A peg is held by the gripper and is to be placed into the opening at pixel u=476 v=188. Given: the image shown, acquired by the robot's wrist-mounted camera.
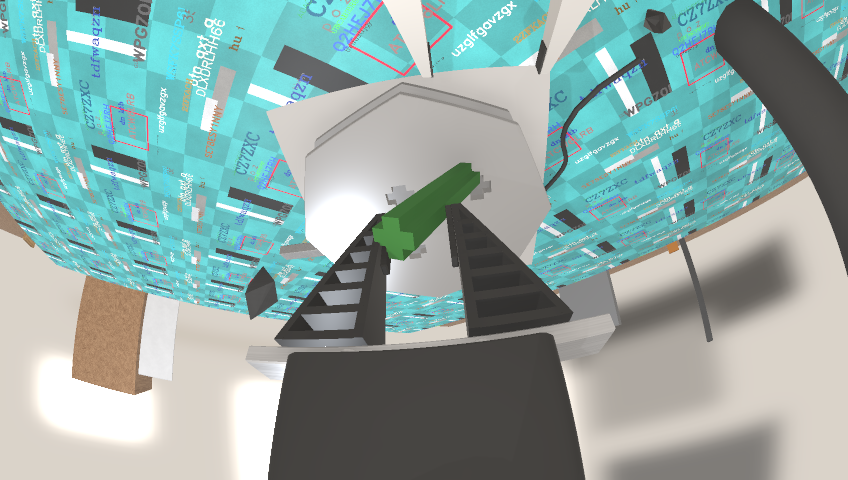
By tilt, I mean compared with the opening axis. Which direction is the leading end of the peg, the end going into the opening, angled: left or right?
right
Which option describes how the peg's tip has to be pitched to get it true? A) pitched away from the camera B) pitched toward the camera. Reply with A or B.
B
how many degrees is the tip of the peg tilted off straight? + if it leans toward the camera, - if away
-23°
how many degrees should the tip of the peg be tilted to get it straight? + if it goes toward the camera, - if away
+23°
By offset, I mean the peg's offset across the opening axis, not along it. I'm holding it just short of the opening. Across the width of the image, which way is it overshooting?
To the left.
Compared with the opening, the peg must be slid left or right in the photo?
Right
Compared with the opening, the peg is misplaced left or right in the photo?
Left
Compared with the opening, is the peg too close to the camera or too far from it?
Too close
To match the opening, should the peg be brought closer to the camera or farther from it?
Farther
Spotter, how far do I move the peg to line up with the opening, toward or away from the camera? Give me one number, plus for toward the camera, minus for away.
-17.5 mm
